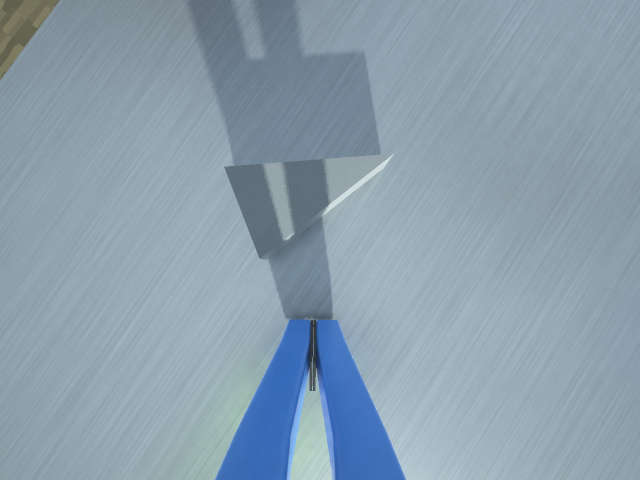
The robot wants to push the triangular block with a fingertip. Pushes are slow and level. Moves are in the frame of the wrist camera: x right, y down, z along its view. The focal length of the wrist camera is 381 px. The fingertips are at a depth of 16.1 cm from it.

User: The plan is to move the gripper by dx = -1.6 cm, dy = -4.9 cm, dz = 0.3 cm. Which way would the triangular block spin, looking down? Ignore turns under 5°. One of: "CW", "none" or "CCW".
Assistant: CW

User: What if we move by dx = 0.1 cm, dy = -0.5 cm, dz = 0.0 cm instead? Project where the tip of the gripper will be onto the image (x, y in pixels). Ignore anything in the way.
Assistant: (316, 321)

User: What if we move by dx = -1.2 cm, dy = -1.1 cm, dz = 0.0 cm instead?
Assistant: (285, 306)

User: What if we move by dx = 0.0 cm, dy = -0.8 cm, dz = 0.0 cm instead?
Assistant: (313, 312)
